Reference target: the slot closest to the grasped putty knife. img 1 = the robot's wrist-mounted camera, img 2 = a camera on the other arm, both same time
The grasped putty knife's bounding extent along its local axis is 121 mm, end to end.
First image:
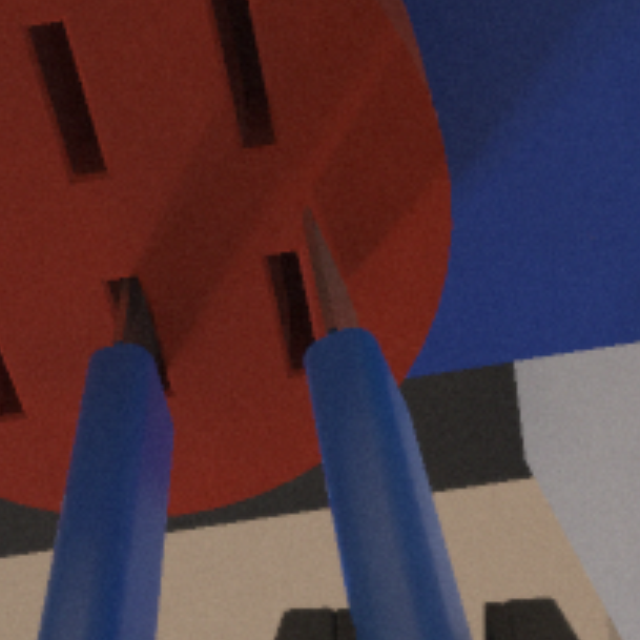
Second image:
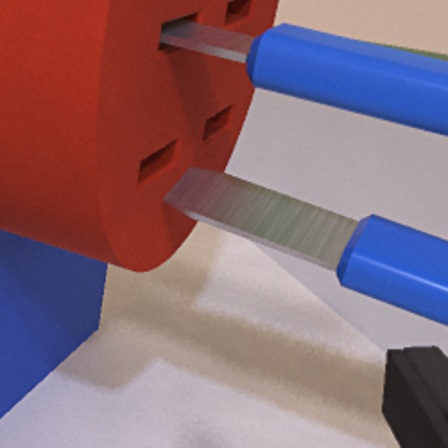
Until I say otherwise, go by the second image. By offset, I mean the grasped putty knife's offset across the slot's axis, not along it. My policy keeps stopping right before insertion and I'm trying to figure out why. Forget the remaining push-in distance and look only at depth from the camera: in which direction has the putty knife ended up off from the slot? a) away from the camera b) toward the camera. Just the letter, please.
a
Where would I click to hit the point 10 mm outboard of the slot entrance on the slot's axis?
(203, 175)
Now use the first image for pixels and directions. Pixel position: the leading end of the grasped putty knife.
(325, 248)
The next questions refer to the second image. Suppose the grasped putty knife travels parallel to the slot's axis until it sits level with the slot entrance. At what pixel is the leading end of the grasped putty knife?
(173, 182)
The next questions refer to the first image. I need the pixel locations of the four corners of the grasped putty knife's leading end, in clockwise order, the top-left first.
(303, 207), (308, 205), (345, 287), (341, 288)
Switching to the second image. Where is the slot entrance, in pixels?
(159, 163)
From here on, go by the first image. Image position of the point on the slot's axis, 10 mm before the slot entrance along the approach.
(295, 345)
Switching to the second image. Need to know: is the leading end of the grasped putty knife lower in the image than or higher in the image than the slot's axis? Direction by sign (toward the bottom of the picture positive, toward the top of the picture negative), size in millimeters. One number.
3
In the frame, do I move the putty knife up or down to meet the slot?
up
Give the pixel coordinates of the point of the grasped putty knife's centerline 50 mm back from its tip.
(388, 260)
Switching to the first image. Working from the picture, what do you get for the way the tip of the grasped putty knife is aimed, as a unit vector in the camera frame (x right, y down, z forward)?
[-0.15, -0.67, 0.73]
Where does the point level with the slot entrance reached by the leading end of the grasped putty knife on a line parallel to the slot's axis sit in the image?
(325, 245)
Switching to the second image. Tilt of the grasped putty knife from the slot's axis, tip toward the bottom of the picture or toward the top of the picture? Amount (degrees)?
up, 4 degrees
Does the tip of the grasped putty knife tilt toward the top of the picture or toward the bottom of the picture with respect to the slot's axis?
up
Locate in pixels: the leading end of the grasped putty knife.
(177, 183)
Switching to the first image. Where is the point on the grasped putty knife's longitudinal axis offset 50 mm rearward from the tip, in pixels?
(364, 418)
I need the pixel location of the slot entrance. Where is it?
(294, 315)
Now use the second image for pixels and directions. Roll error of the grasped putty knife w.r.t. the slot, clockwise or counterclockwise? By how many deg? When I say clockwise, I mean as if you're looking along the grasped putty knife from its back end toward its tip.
counterclockwise, 13 degrees
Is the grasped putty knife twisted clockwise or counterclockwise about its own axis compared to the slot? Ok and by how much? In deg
counterclockwise, 13 degrees
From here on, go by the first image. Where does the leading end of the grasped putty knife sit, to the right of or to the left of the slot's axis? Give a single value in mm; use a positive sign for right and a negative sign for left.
6
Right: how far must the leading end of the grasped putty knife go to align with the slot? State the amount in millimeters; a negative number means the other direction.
-6
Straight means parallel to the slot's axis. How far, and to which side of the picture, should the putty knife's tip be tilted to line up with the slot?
4° to the right
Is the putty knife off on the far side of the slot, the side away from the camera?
No
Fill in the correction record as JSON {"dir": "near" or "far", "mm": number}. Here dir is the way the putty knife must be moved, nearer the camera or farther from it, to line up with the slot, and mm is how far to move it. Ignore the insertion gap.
{"dir": "far", "mm": 13}
